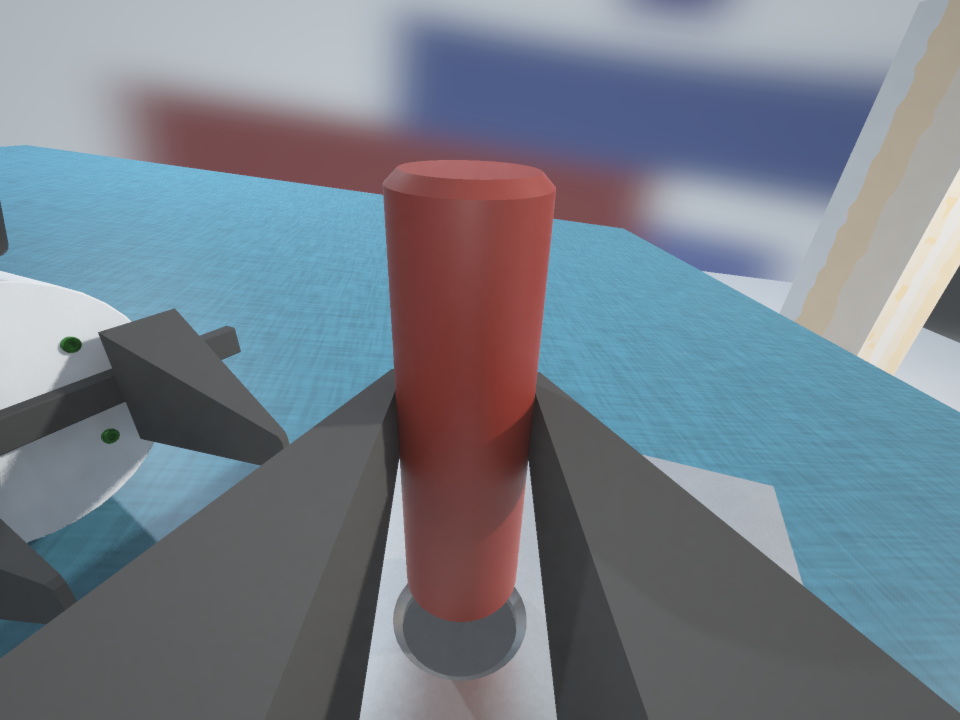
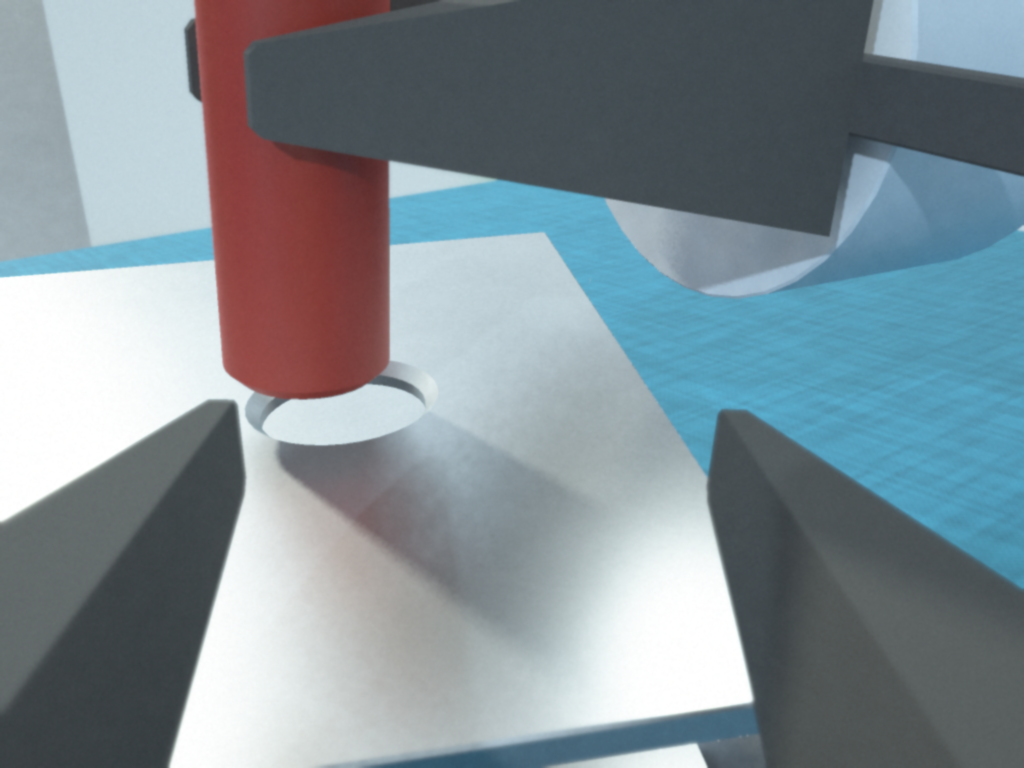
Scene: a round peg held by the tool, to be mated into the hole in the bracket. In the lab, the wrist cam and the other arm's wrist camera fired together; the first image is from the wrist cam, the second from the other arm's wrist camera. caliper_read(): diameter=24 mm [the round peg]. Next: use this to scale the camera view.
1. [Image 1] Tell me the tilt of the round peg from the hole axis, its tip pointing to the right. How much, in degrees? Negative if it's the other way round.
+1
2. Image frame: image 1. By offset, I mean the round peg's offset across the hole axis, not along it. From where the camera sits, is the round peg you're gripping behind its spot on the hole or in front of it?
Behind
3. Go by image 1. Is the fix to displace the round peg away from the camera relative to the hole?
No
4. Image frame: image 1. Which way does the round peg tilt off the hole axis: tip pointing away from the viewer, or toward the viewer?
away
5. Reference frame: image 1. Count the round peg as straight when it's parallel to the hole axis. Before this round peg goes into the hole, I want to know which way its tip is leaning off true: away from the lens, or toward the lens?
Away from the lens
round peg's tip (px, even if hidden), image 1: (461, 575)
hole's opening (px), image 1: (460, 613)
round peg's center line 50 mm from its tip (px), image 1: (465, 384)
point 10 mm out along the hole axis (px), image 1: (462, 580)
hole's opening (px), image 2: (342, 397)
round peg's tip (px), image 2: (307, 370)
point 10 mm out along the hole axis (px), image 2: (334, 337)
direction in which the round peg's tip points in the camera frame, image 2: [-0.05, 0.91, 0.41]
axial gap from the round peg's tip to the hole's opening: 5.9 mm
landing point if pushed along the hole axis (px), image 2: (312, 406)
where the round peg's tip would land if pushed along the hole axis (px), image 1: (460, 594)
